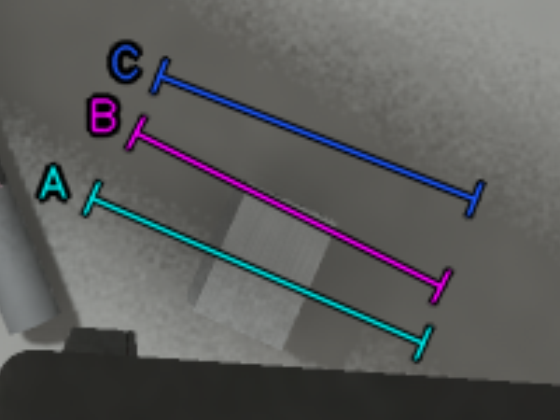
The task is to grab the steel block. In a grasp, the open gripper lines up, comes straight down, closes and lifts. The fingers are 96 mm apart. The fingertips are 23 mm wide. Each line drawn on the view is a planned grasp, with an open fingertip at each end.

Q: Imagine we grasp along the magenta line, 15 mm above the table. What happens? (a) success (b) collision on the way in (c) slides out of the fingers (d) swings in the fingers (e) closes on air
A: a
